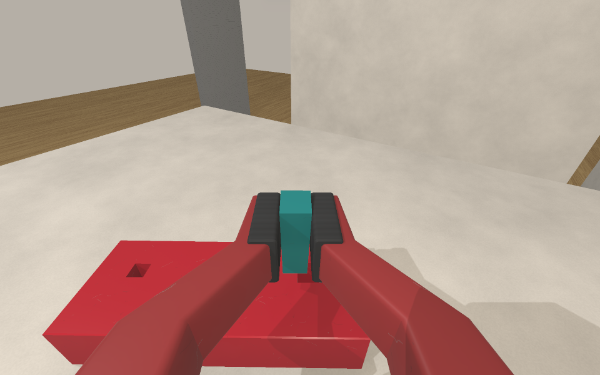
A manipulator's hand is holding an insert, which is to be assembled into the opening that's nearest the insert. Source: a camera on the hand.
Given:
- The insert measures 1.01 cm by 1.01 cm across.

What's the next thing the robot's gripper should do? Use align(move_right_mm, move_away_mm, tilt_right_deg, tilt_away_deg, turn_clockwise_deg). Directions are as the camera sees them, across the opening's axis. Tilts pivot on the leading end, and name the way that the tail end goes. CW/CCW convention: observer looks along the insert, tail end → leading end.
align(6.5, 2.5, -1, 11, 1)
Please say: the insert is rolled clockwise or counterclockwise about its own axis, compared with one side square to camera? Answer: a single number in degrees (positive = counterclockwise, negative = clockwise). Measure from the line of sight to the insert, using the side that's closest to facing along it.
1
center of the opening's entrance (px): (309, 272)
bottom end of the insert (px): (294, 262)
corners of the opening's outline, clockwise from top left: (297, 263), (320, 263), (322, 283), (297, 282)
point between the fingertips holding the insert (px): (295, 212)
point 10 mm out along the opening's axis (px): (310, 257)
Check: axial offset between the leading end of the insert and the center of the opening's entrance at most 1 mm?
no
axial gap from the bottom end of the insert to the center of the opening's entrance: 9.7 mm
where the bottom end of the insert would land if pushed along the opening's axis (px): (295, 276)
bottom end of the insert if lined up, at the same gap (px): (310, 258)
